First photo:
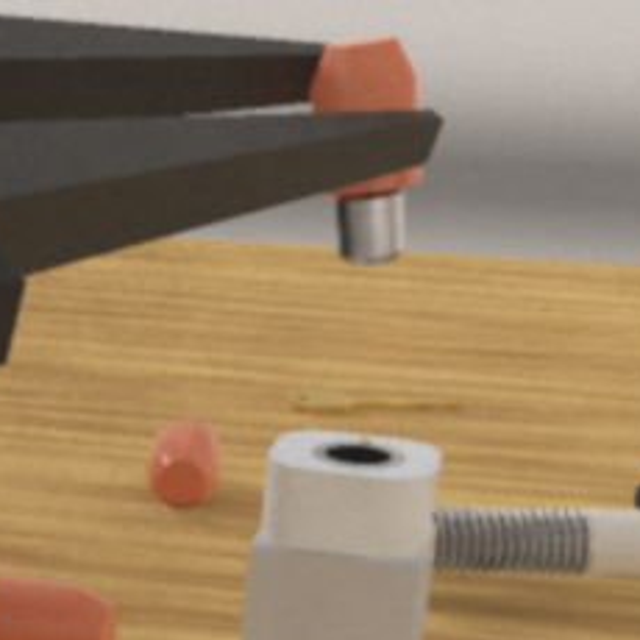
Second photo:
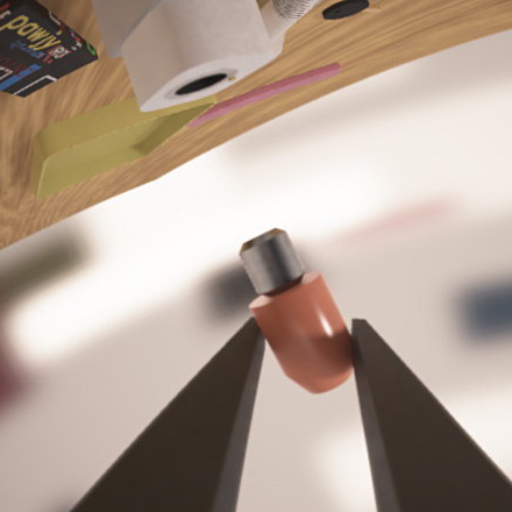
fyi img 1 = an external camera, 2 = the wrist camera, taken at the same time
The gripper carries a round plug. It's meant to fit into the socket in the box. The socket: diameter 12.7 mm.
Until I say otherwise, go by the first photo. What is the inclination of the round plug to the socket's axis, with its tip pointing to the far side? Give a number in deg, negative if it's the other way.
-1
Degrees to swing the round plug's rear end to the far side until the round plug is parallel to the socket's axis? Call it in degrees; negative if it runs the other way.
-1
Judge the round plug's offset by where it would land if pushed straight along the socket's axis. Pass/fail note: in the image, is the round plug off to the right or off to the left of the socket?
Off to the left
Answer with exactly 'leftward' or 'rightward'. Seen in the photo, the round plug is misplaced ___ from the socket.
leftward
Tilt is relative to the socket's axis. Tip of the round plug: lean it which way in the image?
Left
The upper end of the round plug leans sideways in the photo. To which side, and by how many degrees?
Left, 9°
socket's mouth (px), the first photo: (358, 455)
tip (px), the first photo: (371, 260)
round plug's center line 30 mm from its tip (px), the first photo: (364, 95)
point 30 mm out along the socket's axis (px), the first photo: (376, 301)
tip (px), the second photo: (258, 234)
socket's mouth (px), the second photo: (201, 84)
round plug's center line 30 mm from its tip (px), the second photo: (313, 347)
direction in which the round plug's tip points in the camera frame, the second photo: [-0.41, -0.89, -0.22]
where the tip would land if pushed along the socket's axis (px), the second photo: (204, 81)
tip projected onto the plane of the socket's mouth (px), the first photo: (349, 454)
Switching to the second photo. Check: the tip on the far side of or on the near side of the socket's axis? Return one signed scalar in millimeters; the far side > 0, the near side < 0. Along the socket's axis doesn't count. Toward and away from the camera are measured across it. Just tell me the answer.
-1
